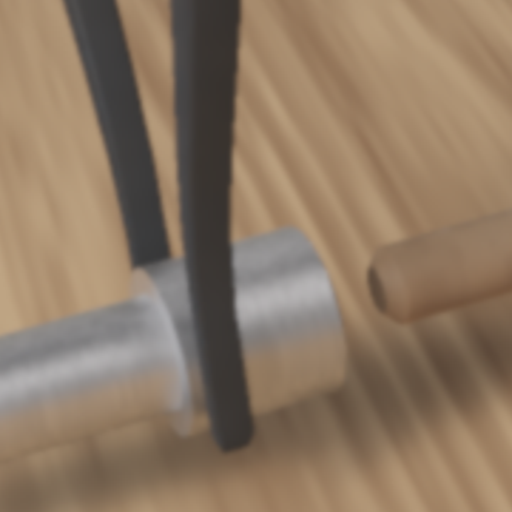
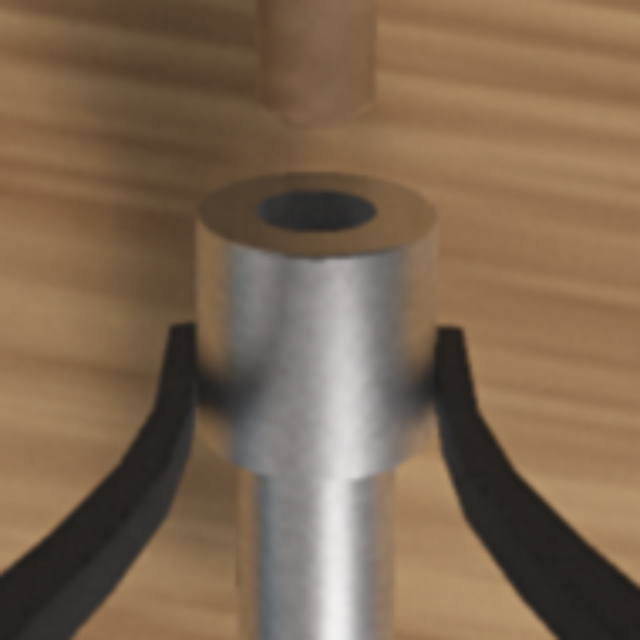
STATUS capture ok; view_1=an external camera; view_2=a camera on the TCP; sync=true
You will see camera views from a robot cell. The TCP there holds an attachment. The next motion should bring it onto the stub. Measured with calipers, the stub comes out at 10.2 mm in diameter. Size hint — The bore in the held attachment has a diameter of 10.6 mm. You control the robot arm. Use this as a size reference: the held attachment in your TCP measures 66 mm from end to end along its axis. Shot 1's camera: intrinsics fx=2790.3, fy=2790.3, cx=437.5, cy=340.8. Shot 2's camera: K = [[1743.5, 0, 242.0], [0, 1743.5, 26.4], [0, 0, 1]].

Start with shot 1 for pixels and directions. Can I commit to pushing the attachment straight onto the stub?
Yes. It's lined up and straight, so push it straight on.
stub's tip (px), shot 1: (376, 289)
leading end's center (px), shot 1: (314, 308)
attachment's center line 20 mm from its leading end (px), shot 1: (161, 352)
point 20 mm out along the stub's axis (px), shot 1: (225, 333)
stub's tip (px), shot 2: (316, 119)
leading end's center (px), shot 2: (316, 210)
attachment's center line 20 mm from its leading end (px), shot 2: (315, 420)
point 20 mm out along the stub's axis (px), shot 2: (315, 334)
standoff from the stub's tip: 8.3 mm
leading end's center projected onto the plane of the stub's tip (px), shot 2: (316, 119)
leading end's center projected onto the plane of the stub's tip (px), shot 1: (376, 289)
